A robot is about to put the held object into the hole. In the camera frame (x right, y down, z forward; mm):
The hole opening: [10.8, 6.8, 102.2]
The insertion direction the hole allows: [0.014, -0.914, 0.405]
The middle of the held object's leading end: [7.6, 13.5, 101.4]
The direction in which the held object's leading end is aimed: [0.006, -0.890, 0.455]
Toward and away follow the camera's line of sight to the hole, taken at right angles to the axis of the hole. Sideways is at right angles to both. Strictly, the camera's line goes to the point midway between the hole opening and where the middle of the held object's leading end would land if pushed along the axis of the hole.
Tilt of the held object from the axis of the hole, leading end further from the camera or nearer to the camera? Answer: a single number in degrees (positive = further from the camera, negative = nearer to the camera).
+3
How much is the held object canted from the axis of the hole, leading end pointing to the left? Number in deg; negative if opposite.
+1
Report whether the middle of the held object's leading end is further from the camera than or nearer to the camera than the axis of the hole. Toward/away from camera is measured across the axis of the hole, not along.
further
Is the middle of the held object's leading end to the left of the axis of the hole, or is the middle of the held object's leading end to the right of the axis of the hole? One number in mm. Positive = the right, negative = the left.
-3.3
